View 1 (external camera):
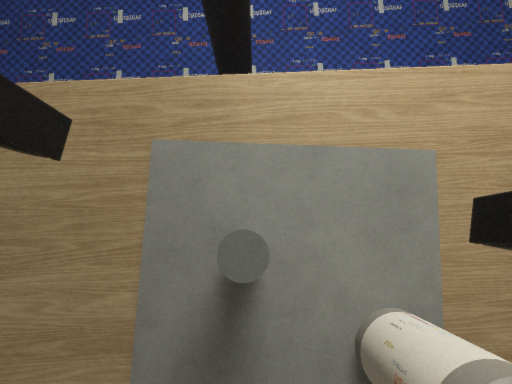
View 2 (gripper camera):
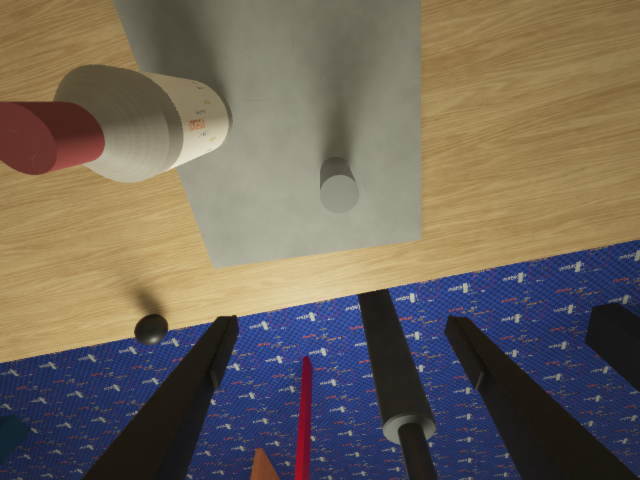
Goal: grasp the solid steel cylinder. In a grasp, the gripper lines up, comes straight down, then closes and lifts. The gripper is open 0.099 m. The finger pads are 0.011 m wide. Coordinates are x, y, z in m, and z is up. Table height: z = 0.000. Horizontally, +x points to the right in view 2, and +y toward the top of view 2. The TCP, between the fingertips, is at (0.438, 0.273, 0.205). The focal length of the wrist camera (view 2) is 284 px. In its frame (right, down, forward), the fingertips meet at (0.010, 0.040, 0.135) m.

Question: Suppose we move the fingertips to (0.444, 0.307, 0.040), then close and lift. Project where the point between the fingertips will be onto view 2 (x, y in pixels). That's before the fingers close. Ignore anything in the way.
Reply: (337, 174)

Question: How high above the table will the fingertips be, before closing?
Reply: 0.040 m

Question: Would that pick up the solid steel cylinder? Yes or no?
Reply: Yes

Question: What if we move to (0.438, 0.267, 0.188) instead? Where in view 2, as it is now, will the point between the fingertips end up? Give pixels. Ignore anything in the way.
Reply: (339, 309)

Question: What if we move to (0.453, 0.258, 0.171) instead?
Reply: (361, 303)
